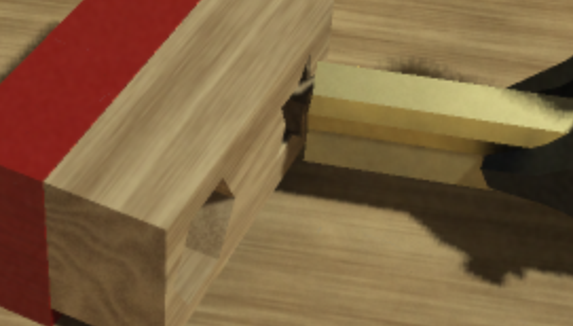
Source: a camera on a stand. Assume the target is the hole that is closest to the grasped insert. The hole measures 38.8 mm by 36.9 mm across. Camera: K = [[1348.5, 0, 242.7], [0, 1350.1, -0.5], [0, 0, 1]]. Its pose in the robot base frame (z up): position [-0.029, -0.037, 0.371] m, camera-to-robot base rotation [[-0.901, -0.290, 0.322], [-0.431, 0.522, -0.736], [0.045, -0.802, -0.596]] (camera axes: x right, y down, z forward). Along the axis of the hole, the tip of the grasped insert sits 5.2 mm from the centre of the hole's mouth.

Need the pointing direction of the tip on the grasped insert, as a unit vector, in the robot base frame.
[0.97, 0.26, -0.01]

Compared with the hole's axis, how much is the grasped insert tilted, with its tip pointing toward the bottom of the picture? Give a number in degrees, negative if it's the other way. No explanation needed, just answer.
10

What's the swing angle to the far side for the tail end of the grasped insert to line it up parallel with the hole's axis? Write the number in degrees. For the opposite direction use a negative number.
-11

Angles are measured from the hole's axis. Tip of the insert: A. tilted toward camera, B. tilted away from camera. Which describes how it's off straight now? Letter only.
A

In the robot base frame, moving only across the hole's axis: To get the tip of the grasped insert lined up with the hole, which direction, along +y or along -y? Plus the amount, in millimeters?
0.3 mm +y

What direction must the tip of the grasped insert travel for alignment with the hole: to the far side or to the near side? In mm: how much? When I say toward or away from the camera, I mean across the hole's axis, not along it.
Hard to tell from this view: somewhere between 9.0 mm to the near side and 5.0 mm to the far side. A closer look or another angle would help.

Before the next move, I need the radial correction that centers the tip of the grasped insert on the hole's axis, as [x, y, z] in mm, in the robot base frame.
[0.0, 0.3, -0.2]

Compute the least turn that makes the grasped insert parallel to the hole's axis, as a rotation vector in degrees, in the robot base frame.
[0, 0, -15]
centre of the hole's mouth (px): (298, 106)
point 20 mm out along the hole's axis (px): (348, 123)
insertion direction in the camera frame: [-0.90, -0.29, 0.32]
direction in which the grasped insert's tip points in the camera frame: [-0.98, -0.14, 0.12]
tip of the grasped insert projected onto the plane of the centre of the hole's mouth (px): (299, 105)
